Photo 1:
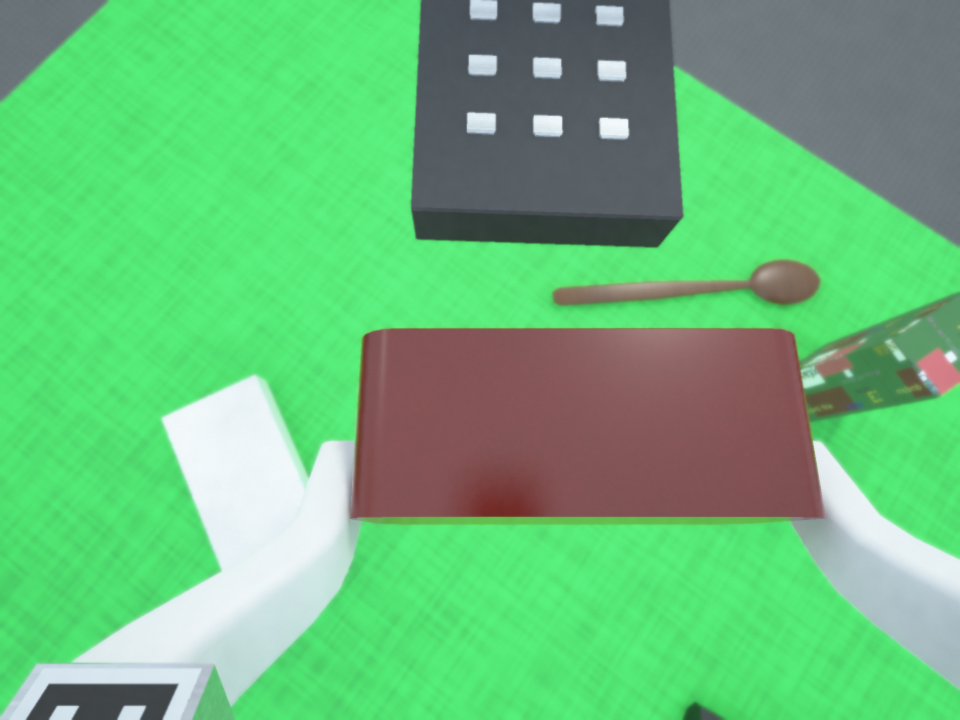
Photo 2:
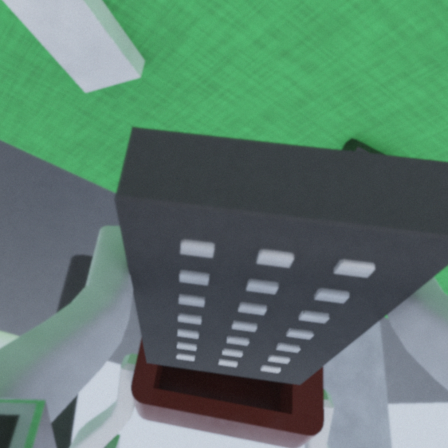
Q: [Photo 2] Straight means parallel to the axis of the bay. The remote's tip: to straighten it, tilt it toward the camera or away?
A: Toward, by 4.2°.

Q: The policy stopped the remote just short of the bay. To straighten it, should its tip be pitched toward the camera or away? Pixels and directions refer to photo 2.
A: Its tip should be pitched toward the camera.

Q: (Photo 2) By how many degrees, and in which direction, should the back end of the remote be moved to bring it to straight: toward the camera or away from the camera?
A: 4.2°, away from the camera

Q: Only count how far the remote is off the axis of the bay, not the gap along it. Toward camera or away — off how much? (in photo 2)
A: 1.3 mm away from the camera.

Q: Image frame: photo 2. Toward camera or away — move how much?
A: 1.3 mm toward the camera.

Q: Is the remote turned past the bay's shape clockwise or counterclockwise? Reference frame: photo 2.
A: counterclockwise

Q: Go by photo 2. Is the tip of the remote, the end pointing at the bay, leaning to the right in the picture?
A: No

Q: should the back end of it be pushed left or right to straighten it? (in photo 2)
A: left

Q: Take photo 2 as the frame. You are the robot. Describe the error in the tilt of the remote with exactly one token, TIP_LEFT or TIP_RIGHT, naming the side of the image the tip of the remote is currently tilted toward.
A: TIP_LEFT

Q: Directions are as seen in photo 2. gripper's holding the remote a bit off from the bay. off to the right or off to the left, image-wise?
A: to the left

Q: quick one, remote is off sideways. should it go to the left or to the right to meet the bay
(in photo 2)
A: to the right

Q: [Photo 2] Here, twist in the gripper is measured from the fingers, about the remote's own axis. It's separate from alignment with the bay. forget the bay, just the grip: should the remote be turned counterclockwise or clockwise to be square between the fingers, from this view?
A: counterclockwise
